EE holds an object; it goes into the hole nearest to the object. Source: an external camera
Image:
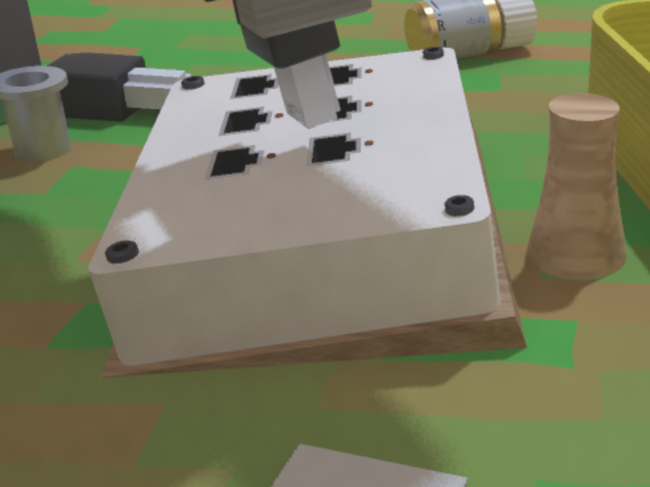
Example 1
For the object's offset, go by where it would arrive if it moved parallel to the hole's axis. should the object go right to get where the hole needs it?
yes

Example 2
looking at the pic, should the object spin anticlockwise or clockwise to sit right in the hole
clockwise

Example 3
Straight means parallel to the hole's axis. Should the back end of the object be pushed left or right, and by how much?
Right, 4°

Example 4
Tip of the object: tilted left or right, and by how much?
Right by 4°

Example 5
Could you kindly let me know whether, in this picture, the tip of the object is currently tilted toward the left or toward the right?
The tip is tilted toward the right.
